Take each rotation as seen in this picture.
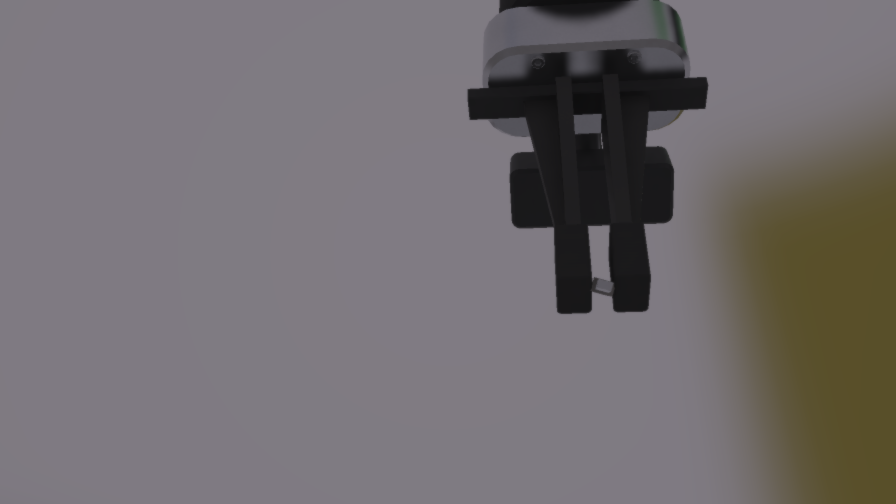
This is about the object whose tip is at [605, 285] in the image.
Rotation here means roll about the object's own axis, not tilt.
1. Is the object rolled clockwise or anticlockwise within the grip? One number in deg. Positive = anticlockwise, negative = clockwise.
-18
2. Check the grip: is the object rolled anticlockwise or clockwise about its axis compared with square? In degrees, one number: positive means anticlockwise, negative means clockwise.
-18
